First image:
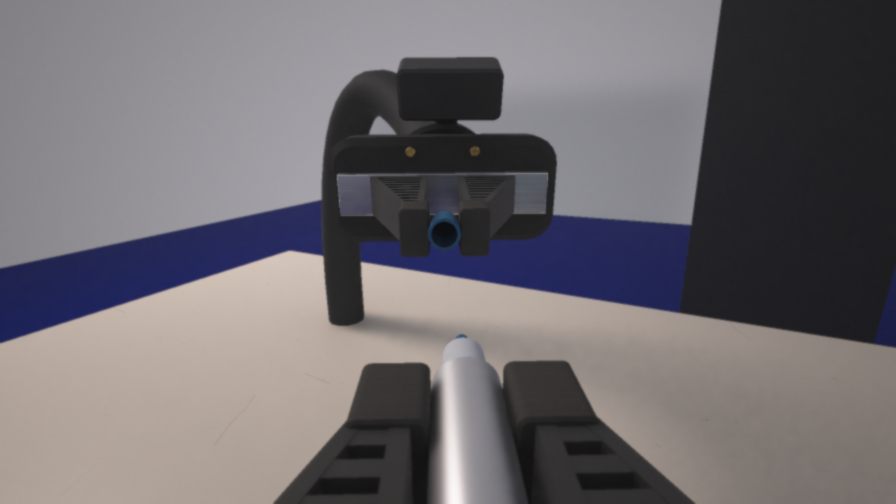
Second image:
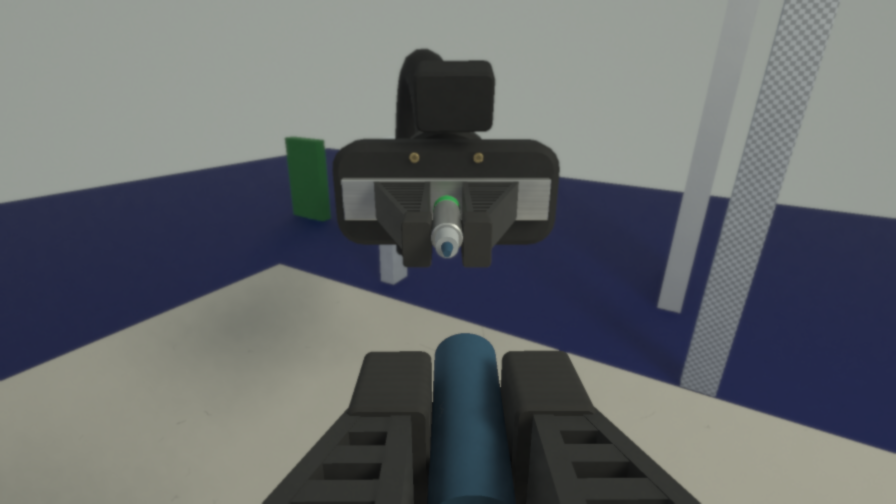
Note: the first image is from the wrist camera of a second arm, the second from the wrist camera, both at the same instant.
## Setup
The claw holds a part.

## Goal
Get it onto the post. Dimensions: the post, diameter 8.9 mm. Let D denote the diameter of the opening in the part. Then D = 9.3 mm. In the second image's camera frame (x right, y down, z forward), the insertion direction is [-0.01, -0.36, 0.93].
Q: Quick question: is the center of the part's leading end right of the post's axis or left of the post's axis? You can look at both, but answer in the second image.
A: Right

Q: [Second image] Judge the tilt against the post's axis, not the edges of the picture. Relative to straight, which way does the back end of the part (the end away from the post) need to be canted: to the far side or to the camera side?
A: Camera side

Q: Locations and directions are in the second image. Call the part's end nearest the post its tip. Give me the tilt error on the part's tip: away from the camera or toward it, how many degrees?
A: Toward the camera, 7°

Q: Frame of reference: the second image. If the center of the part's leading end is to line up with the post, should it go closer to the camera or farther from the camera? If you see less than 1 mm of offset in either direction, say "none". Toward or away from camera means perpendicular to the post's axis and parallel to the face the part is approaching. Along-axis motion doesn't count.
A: Farther
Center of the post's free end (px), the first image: x=461, y=339
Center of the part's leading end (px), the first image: x=444, y=234
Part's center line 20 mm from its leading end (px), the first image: x=444, y=227
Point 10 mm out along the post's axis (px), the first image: x=459, y=318
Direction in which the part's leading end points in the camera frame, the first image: [0.00, 0.18, -0.98]
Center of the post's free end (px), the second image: x=447, y=253
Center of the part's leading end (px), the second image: x=465, y=356
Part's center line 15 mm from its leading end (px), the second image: x=467, y=419
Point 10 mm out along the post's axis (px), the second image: x=447, y=265
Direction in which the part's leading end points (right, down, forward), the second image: [0.01, -0.47, 0.88]
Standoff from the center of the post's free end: 67.0 mm
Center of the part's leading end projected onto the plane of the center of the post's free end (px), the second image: x=456, y=240
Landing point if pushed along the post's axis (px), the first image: x=446, y=319
